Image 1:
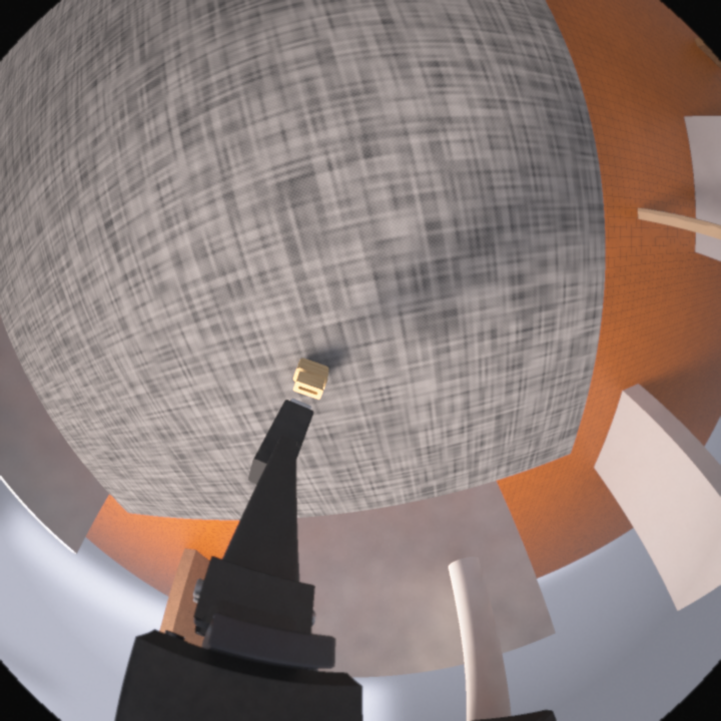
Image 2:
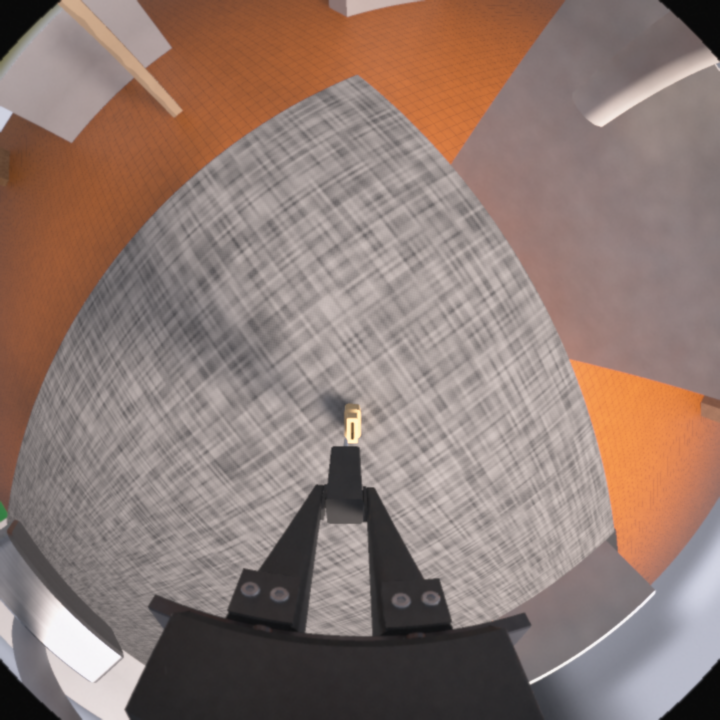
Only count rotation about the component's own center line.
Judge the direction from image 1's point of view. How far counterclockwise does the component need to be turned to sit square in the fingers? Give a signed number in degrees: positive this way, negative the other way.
-3
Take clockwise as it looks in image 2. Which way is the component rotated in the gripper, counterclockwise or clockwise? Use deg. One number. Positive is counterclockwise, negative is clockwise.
3
